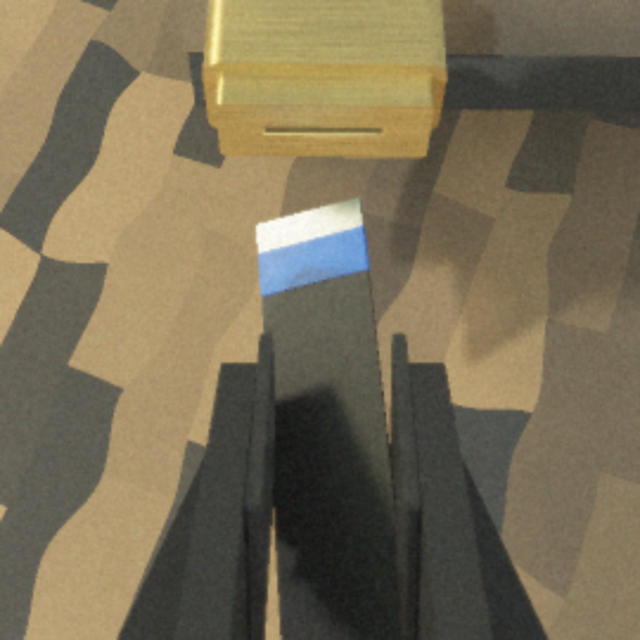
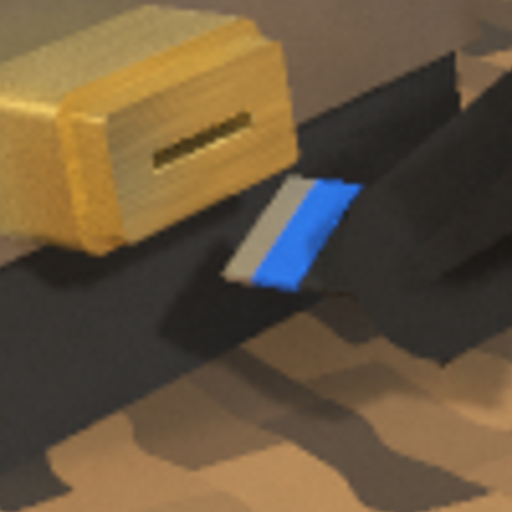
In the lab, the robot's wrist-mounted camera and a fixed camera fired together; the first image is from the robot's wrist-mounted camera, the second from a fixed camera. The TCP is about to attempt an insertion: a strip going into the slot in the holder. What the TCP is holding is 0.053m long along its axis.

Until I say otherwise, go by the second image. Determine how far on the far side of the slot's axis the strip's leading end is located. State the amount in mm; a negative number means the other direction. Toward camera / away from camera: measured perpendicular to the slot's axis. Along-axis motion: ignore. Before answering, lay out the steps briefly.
The second image: tip at [257, 227], slot at [205, 139]
The first image: tip at [308, 212], slot at [324, 131]
Let g be the gap along the axis, d the offset away from the second image's camera, and s the offset downward in the second image
s ≈ 8.4 mm
In the second image it looks 6.9 mm out along the axis: 0.73 g + 0.69 d - 0.01 s = 6.9
In the first image it looks -2.0 mm across the axis (right is positive): 0.9 d - 0.44 s = -2.0
Solving: g = 7.8 mm, d = 1.9 mm
Answer: 1.9
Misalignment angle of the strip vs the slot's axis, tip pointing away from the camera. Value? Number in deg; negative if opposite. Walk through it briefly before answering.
If it were straight, the strip would be seen about 48° from end-on
It's seen about 53° from end-on
Its rear end leans 53 - 48 = 5° away from the camera, so its tip points toward the camera
Answer: -5
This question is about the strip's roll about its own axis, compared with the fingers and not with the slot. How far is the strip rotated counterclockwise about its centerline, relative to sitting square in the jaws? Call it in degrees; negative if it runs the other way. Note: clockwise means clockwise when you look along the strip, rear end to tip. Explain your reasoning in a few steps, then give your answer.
Across its tip, its midline runs from [224, 276] to [290, 179]
Square in the fingers, that would run from [216, 253] to [297, 202]
So it's rolled about 23° counterclockwise
Answer: 23
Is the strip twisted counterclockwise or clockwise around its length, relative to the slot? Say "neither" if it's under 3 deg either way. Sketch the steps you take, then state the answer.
Across its tip, its midline runs from [224, 276] to [290, 179]
Matched to the slot, that would run from [215, 252] to [298, 204]
So it's rolled about 24° counterclockwise
Answer: counterclockwise
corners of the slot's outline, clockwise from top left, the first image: [264, 127], [383, 129], [382, 135], [264, 134]
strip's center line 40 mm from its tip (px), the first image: [336, 534]
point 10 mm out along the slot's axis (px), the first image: [323, 200]
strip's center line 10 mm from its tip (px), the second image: [330, 237]
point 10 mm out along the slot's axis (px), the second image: [271, 151]
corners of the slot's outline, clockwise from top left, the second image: [154, 155], [252, 110], [254, 125], [156, 170]
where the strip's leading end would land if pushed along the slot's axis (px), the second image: [206, 217]
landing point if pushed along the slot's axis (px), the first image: [309, 160]
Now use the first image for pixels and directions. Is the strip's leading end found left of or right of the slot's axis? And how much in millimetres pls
left, 2.0 mm
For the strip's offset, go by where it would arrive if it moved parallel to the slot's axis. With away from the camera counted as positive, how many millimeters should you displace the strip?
-8.4 mm
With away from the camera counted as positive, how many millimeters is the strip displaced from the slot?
8.4 mm
